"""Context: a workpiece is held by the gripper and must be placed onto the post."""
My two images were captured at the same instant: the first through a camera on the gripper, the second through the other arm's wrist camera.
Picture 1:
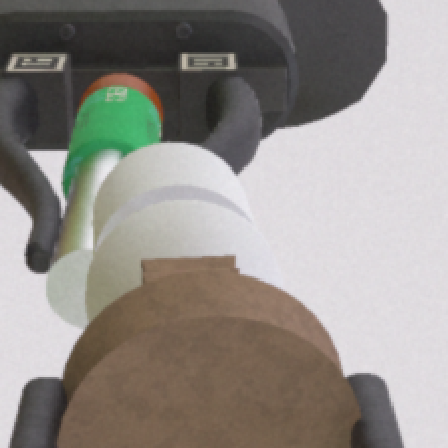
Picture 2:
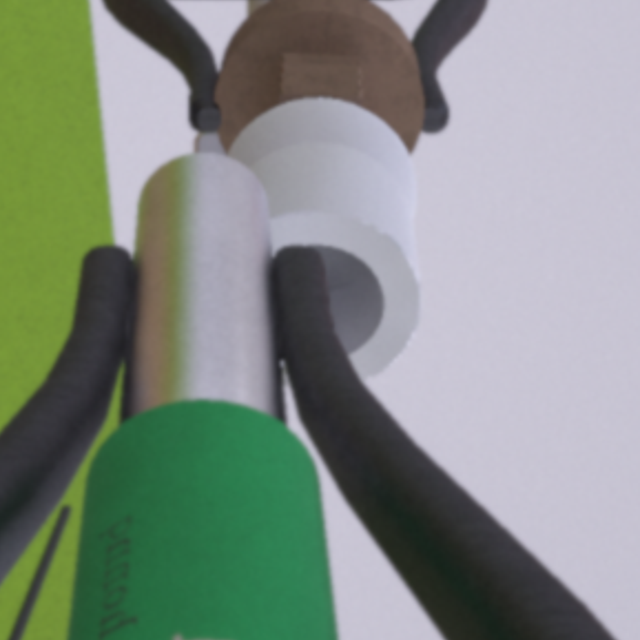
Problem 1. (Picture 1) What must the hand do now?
Tilt the workpiece's tail end 4° left and 2° to the far side, pivoting on its leading end. Shift the workpiece 14 mm left and 18 mm to the far side. Then slide it straight on.
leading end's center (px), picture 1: (170, 218)
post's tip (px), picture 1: (90, 290)
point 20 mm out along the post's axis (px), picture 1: (82, 337)
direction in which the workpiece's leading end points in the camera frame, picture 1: [-0.09, -0.48, 0.87]
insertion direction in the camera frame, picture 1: [-0.01, -0.51, 0.86]
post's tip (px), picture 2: (202, 211)
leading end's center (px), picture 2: (316, 304)
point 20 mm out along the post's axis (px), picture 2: (202, 147)
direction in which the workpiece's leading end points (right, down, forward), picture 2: [-0.08, 0.44, -0.89]
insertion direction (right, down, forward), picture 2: [0.00, 0.47, -0.88]
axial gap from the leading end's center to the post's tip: 1 mm
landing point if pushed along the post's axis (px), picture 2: (316, 309)
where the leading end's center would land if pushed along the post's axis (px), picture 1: (170, 215)
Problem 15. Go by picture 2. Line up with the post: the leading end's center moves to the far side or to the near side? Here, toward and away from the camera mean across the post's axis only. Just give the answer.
near side
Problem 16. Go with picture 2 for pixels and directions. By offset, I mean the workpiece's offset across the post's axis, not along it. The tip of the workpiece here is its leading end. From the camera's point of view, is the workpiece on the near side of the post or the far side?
The far side.
